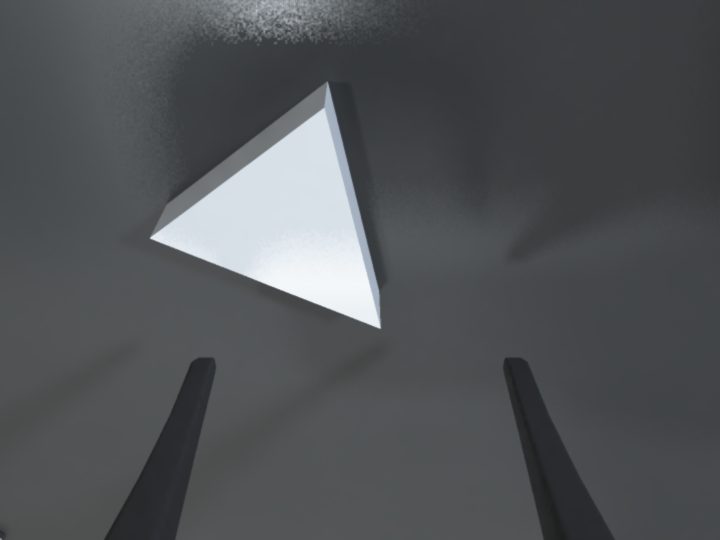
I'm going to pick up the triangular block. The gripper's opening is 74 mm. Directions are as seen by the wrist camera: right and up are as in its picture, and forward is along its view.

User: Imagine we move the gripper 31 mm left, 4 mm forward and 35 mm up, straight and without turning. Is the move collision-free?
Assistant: Yes

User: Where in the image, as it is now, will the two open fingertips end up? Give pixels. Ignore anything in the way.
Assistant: (99, 229) and (381, 229)

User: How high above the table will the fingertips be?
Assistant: 11 mm

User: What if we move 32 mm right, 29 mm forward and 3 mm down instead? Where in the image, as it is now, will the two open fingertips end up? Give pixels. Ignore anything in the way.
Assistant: (344, 359) and (586, 359)

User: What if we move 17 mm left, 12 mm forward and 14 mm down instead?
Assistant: (164, 407) and (431, 407)

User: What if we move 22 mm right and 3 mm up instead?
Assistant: (301, 352) and (589, 352)
